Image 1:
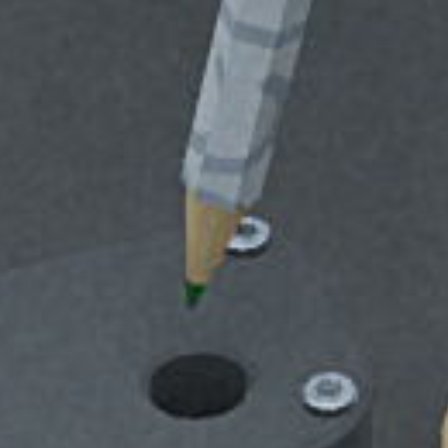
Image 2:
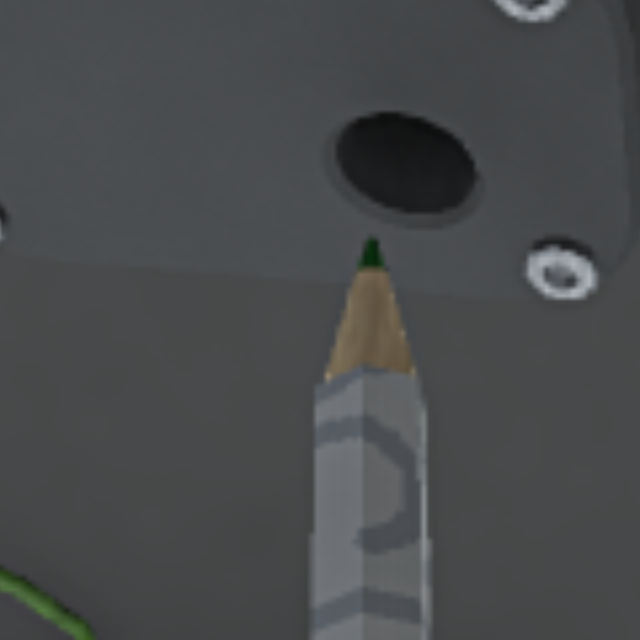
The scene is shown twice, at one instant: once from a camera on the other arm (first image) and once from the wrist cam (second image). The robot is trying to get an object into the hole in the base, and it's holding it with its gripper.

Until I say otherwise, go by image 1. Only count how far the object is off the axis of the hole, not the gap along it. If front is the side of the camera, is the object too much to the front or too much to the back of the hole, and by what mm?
Too much to the back, 1.2 mm.

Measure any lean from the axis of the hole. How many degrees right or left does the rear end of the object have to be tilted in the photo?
15° left.

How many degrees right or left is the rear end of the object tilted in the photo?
15° right.
